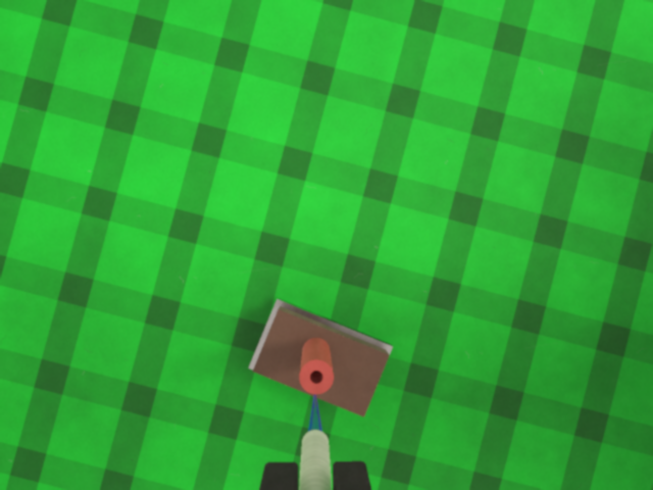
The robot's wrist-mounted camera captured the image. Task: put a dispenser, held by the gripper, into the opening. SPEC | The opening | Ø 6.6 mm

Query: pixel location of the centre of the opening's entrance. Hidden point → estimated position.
(316,377)
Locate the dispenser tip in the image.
(315,395)
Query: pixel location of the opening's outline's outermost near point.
(316,370)
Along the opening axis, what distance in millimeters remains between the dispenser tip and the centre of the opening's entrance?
20.1 mm
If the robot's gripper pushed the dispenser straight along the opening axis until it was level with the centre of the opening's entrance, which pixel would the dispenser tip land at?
(315,382)
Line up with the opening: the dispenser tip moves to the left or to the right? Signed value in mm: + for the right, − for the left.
0.7
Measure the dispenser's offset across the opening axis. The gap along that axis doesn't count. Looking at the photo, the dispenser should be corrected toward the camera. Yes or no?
Yes
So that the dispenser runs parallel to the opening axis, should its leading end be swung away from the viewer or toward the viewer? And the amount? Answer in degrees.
0 deg
